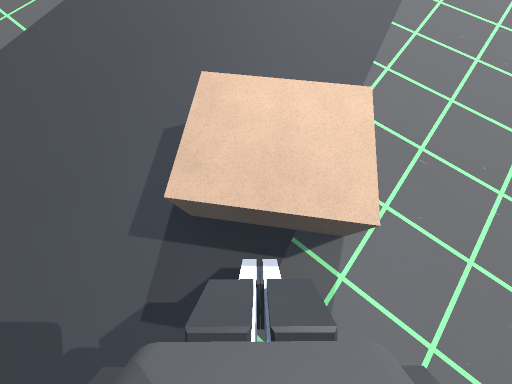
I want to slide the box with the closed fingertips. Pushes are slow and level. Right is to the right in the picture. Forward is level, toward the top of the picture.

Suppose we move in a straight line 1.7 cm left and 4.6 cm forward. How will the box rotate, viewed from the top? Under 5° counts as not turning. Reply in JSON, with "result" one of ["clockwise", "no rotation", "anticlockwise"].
{"result": "clockwise"}

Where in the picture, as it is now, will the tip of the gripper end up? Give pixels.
[233, 200]
